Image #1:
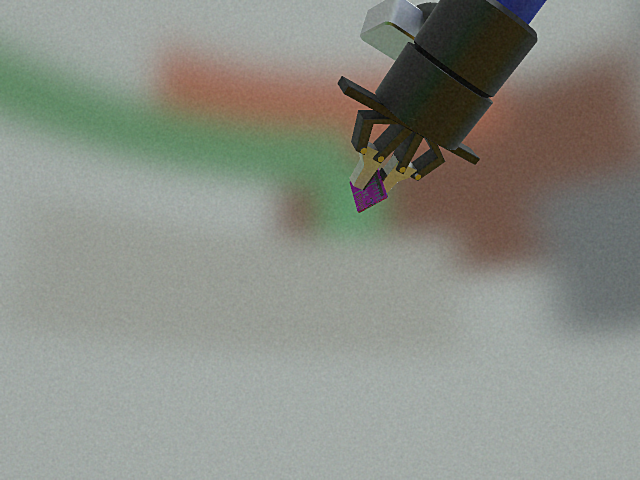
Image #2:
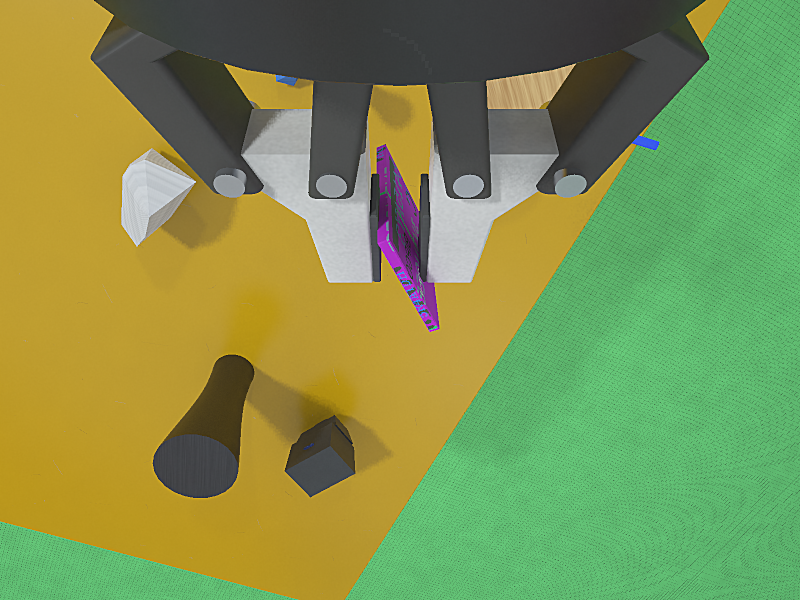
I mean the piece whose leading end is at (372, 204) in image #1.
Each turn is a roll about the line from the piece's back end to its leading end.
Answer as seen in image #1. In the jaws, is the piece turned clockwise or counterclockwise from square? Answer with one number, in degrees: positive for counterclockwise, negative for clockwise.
-23
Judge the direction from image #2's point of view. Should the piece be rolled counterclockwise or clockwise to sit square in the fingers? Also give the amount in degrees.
clockwise, 23°
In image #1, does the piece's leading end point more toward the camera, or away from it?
toward
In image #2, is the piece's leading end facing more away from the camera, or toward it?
away
